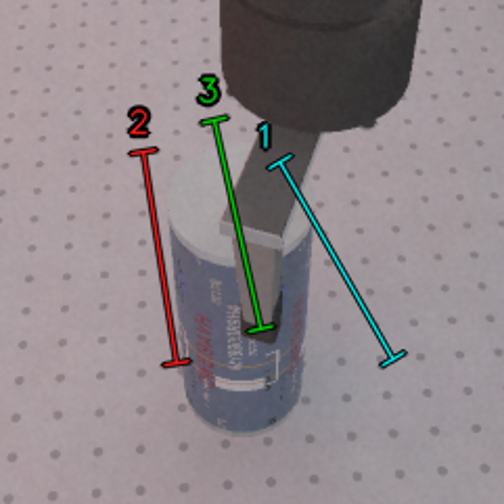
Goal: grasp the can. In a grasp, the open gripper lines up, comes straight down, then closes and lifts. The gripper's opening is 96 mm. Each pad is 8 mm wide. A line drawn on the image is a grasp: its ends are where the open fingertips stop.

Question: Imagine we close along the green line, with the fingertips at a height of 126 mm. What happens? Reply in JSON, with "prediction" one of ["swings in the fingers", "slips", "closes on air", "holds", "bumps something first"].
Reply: {"prediction": "holds"}
